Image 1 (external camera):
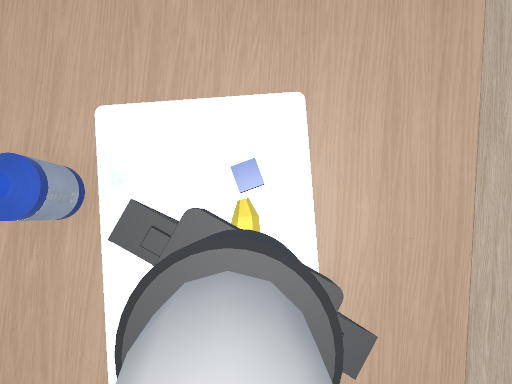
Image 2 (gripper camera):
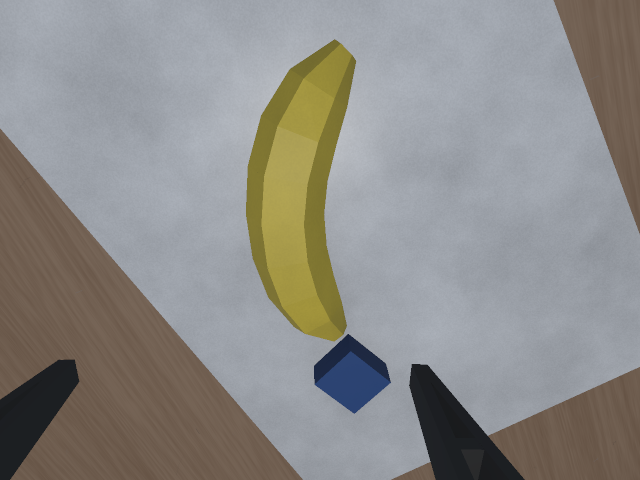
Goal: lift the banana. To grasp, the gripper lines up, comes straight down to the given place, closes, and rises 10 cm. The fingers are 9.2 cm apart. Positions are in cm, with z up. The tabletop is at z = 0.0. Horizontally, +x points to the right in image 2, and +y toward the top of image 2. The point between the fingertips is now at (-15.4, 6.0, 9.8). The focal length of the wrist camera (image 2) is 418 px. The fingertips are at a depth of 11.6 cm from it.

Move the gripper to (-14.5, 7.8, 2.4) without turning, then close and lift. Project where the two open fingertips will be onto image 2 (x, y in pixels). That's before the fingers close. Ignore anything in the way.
(181, 224) and (396, 228)

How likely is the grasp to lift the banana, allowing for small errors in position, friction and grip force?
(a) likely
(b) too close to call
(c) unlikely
b

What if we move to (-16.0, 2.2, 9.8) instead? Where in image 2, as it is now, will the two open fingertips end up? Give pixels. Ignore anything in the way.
(82, 473) and (382, 475)
